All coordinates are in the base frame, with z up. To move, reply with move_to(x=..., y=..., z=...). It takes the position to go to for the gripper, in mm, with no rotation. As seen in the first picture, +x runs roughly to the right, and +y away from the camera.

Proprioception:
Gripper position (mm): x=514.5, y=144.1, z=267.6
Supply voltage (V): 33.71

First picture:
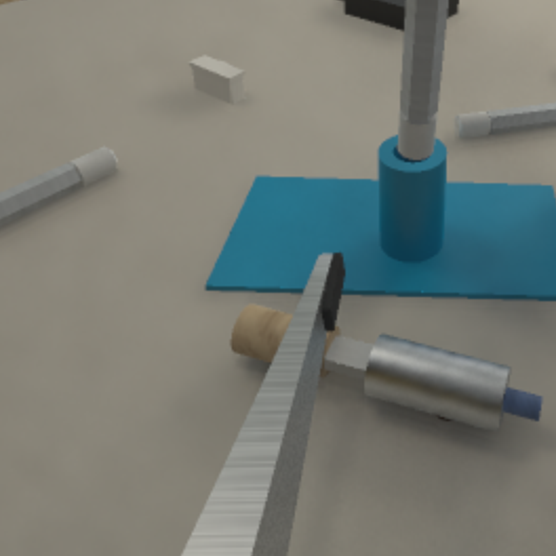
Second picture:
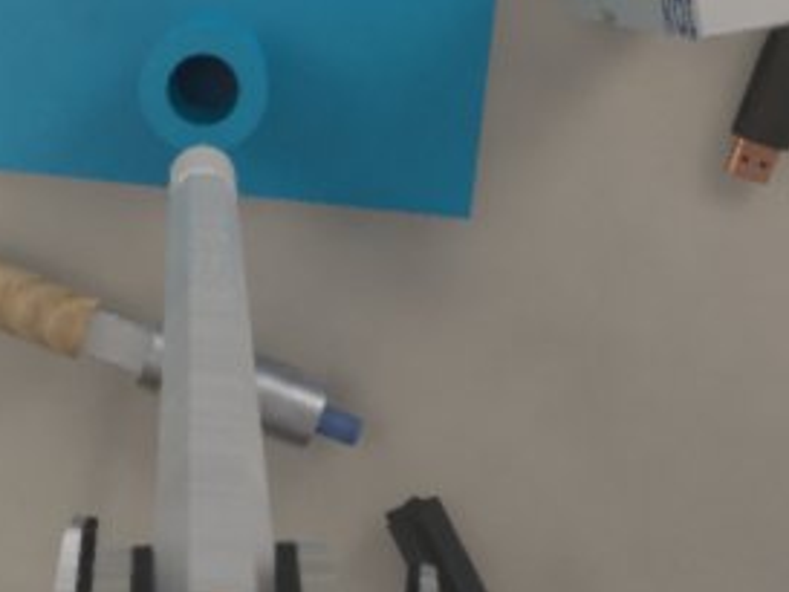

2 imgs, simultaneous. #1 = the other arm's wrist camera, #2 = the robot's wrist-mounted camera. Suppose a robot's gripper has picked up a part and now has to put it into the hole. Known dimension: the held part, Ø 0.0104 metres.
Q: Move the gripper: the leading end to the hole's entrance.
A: move_to(x=513.0, y=157.0, z=258.4)
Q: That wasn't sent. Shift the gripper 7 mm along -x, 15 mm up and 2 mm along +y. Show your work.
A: Now at x=514.5, y=144.1, z=267.6
Move by x=-7.0, y=2.0, z=15.0
x: 514.5 - 7.0 = 507.5
y: 144.1 + 2.0 = 146.1
z: 267.6 + 15.0 = 282.6
So: move_to(x=507.5, y=146.1, z=282.6)
